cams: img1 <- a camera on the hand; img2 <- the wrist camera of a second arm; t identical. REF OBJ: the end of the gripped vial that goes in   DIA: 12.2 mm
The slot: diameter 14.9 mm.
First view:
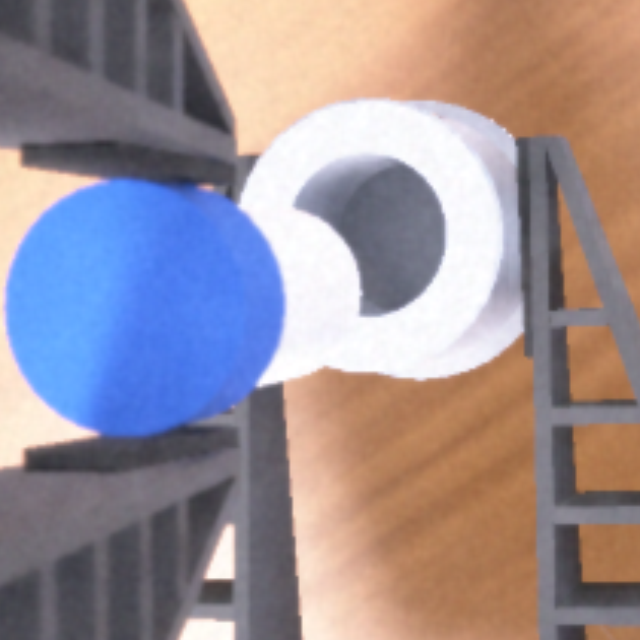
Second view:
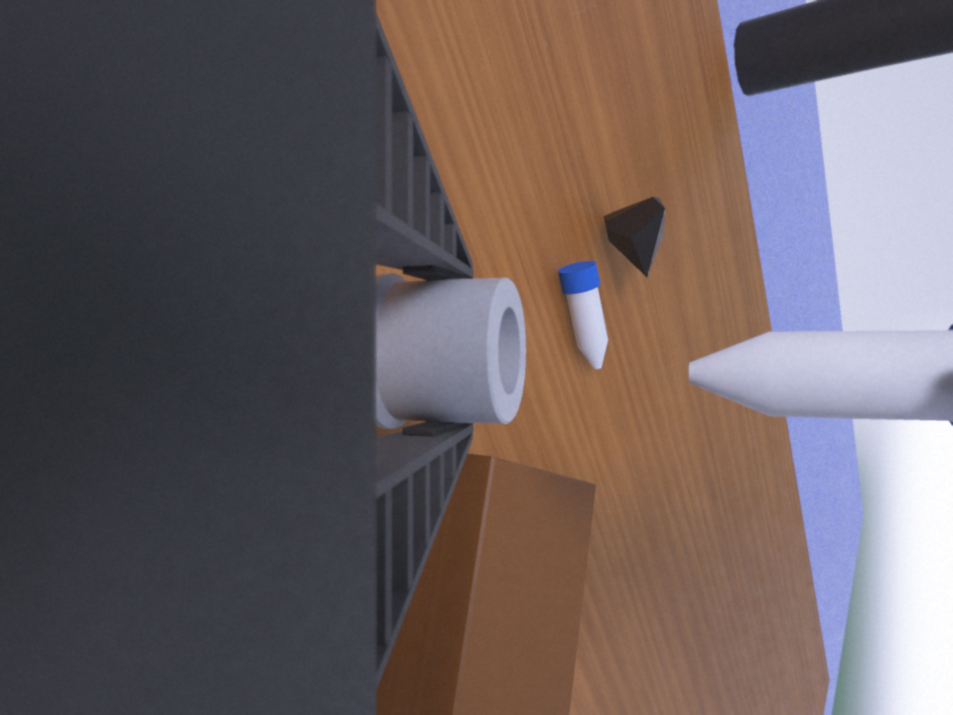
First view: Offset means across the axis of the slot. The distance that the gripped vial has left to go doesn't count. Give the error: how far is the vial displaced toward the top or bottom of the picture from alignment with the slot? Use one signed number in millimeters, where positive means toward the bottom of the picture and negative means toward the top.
+4.8 mm
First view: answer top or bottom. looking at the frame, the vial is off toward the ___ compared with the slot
bottom
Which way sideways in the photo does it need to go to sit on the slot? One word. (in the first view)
left
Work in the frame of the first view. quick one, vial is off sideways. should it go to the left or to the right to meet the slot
to the left
